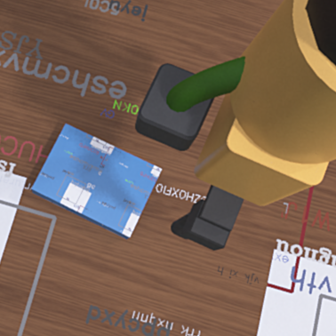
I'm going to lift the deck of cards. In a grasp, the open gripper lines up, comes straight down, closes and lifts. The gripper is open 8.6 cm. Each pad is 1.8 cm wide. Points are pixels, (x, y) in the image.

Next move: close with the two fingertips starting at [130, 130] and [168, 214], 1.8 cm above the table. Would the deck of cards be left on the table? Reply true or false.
true
